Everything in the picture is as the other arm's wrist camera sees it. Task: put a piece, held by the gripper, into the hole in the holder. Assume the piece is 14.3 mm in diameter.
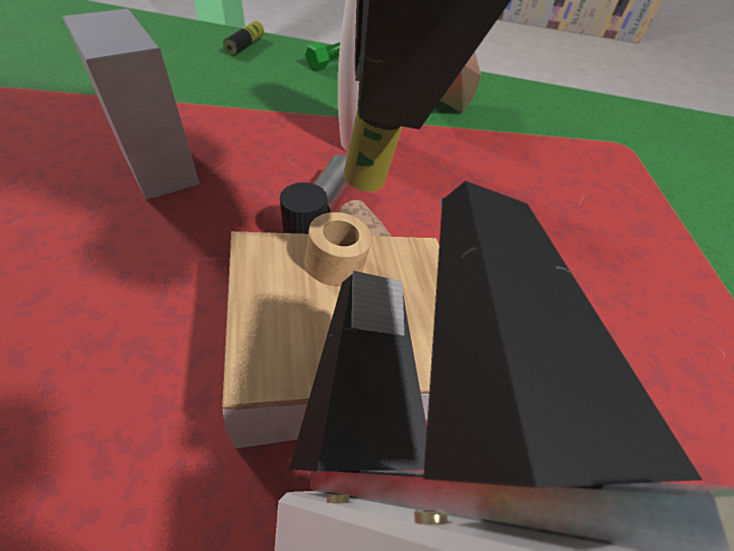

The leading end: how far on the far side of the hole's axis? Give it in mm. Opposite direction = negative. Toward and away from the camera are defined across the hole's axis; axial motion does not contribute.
-3.5
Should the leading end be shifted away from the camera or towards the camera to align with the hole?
Away
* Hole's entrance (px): (341, 233)
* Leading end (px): (363, 178)
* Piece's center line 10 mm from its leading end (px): (370, 153)
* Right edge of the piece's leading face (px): (383, 183)
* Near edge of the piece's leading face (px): (360, 191)
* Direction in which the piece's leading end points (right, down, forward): [-0.23, 0.62, 0.75]
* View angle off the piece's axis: 54°
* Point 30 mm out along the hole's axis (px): (355, 170)
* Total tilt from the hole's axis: 2°
